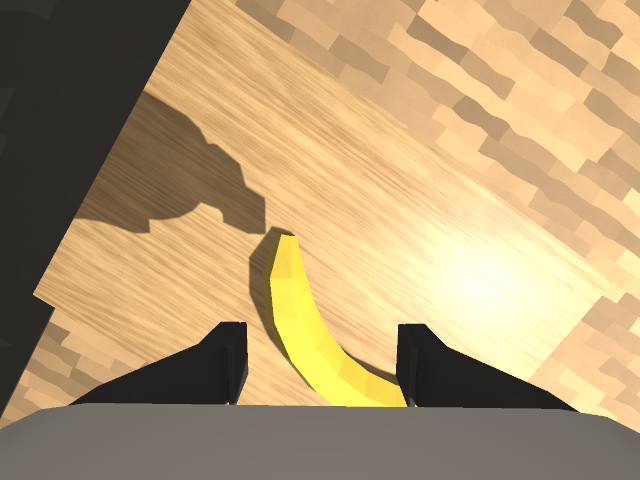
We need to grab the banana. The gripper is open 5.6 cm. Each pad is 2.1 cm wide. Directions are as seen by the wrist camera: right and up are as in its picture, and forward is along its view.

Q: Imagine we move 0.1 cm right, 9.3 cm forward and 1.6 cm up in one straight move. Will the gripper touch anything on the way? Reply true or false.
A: true
